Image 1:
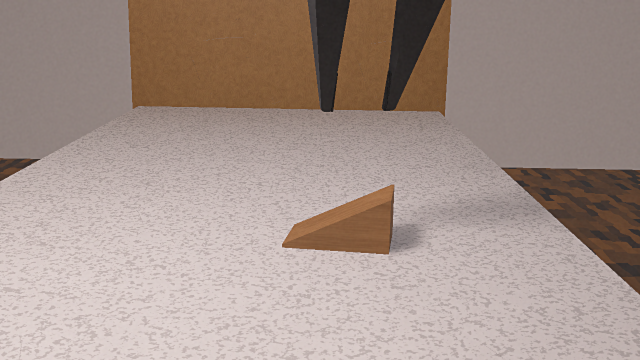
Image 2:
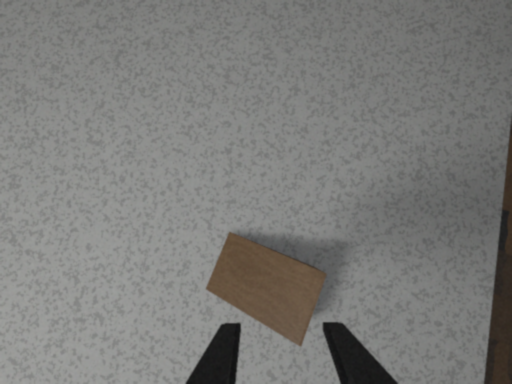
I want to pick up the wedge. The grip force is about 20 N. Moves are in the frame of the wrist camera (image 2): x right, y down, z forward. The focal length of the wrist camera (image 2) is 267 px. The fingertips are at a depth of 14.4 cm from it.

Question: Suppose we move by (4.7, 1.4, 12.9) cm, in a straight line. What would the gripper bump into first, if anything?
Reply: The wedge

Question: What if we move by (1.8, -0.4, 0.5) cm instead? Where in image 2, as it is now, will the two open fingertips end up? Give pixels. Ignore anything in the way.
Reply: (273, 313) and (352, 312)

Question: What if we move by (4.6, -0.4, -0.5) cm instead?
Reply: (327, 324) and (412, 323)

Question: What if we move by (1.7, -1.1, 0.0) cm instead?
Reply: (272, 305) and (353, 304)

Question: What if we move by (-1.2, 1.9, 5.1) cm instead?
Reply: (228, 317) and (288, 316)

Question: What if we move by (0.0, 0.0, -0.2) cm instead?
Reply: (240, 327) and (323, 327)

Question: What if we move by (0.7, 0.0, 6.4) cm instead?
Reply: (254, 284) and (310, 284)

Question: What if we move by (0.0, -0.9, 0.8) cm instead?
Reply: (241, 302) and (318, 301)

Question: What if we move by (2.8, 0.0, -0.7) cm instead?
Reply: (294, 332) and (380, 331)
